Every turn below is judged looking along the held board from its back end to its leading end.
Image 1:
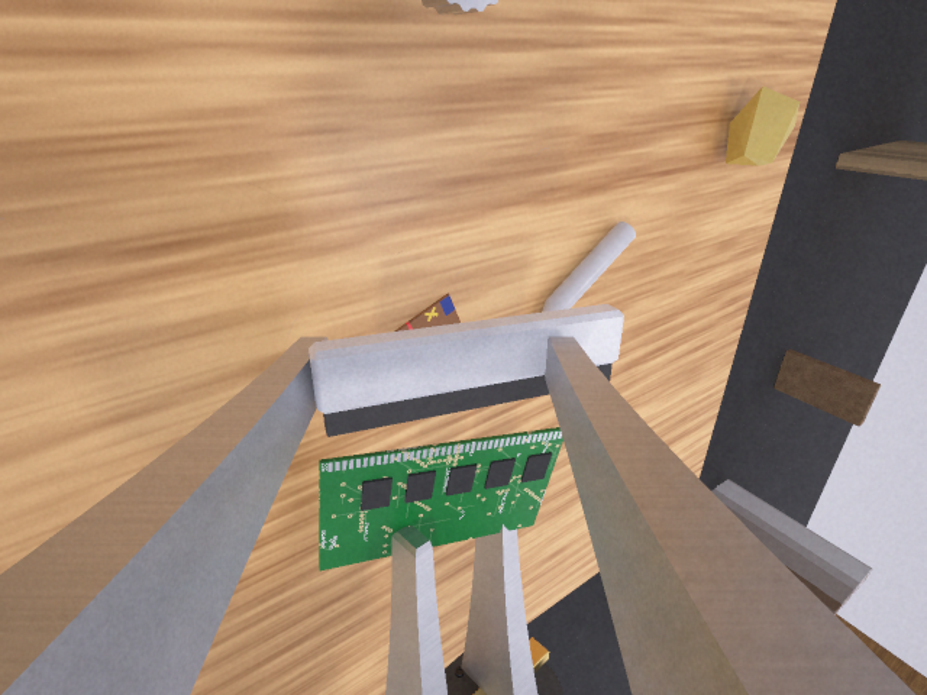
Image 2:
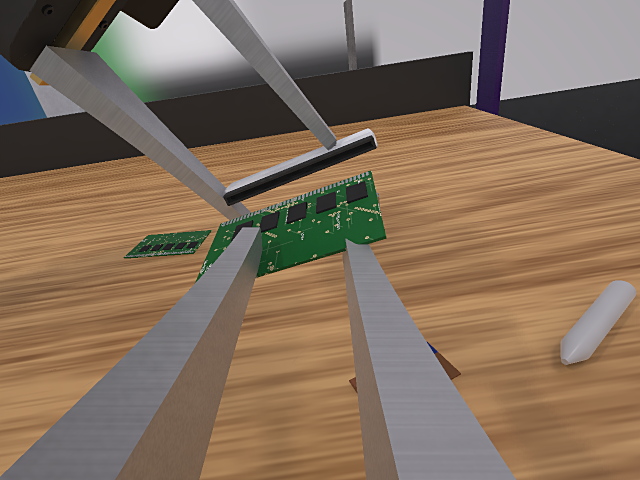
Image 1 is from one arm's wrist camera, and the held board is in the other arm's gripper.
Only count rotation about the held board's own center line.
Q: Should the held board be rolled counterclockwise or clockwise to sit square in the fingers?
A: Clockwise

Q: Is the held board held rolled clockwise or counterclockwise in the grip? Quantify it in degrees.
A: 22° counterclockwise

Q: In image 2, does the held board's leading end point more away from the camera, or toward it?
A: Away
